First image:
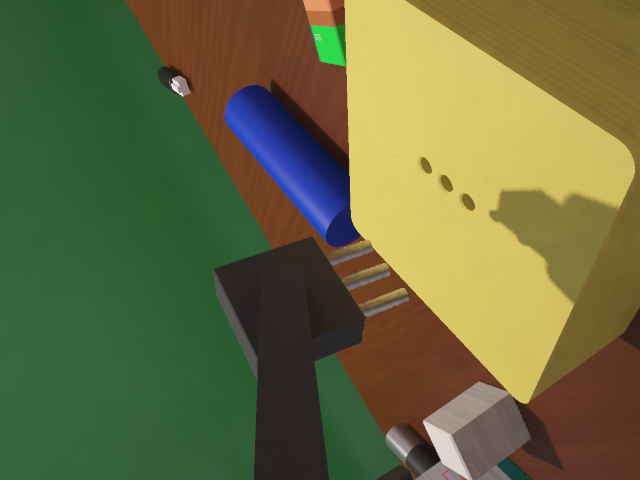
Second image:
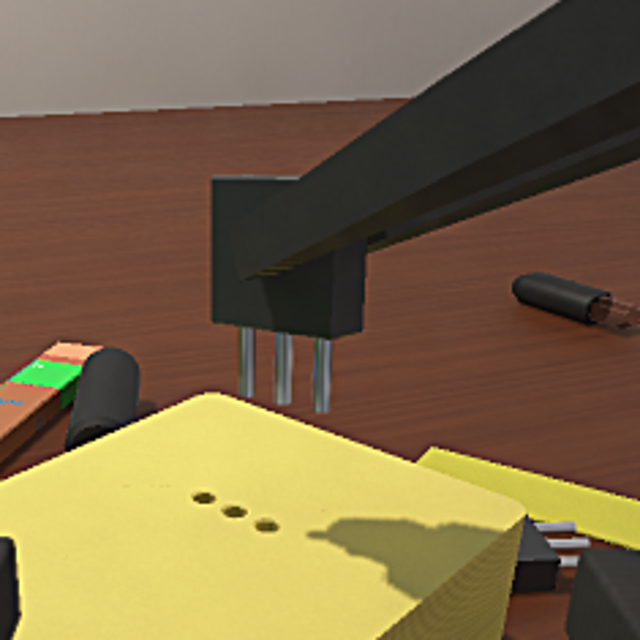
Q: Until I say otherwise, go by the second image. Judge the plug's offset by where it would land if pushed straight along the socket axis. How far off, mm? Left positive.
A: -7.9 mm
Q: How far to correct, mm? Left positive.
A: 7.9 mm
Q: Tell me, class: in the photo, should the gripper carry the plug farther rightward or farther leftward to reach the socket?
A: It should carry it farther leftward.
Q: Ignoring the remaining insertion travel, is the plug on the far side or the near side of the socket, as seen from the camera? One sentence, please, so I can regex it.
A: It is on the near side.
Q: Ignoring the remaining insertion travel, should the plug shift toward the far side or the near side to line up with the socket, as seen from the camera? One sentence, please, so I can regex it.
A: It should shift toward the far side.
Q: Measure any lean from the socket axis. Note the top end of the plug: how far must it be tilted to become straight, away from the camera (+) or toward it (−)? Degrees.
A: -10°
